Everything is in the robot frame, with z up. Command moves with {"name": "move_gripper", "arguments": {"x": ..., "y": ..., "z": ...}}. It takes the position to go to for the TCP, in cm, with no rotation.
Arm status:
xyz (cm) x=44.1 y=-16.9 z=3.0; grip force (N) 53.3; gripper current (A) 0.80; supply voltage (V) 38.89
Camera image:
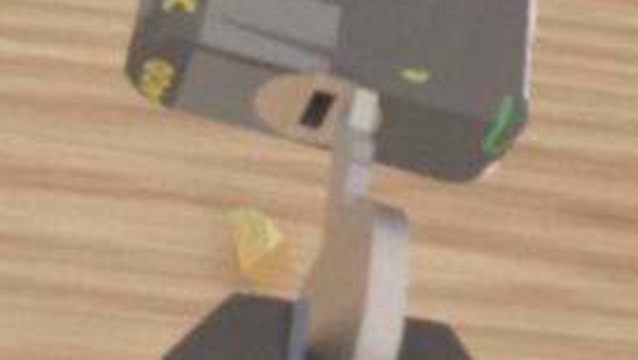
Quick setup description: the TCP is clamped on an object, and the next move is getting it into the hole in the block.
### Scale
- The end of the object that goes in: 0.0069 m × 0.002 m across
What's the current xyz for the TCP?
x=44.1 y=-16.9 z=3.0

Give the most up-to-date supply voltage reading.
38.89 V
